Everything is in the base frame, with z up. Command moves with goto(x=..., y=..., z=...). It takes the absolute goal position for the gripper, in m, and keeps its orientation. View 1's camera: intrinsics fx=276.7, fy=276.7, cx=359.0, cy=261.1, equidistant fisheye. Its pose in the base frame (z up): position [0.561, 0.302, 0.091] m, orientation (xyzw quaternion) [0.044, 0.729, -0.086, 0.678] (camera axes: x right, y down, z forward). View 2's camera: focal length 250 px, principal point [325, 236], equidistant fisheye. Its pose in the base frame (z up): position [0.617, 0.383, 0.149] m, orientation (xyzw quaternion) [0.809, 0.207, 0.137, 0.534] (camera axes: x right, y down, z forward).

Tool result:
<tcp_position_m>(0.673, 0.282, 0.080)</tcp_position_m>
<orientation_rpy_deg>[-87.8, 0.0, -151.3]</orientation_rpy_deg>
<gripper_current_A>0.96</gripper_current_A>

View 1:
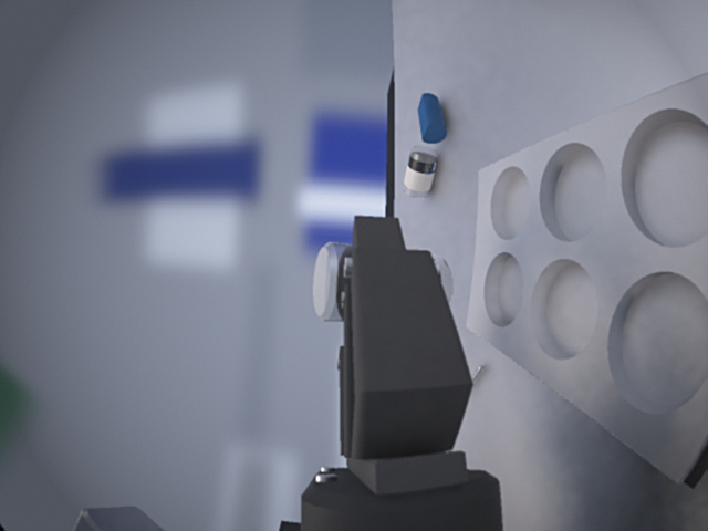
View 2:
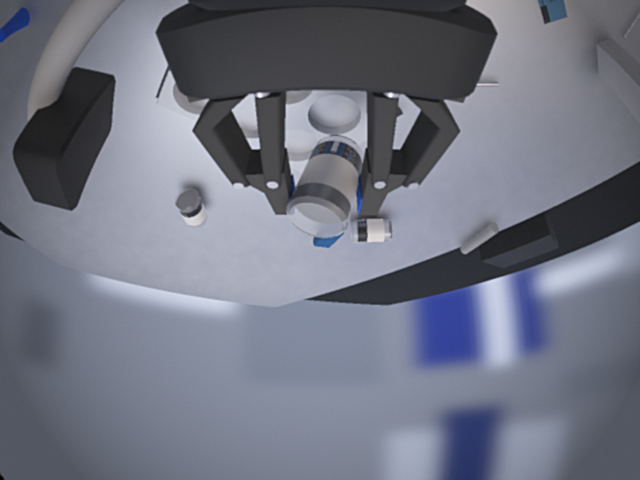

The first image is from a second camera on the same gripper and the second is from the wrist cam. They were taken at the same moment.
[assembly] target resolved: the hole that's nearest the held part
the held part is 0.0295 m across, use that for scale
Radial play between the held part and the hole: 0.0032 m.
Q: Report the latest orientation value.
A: [-87.8, 0.0, -151.3]
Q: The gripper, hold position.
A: goto(x=0.673, y=0.282, z=0.080)
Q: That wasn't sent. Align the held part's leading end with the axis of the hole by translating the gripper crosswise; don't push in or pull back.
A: goto(x=0.671, y=0.282, z=0.080)
